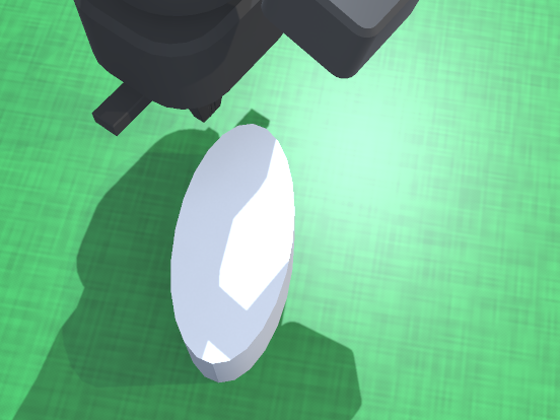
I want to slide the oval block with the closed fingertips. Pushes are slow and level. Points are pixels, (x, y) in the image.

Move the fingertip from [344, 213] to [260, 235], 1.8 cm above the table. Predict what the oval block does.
It slides along with almost no turn.

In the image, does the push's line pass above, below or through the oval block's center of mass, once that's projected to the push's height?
Through it

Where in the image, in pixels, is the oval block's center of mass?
[236, 249]

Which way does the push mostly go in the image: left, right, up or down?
left
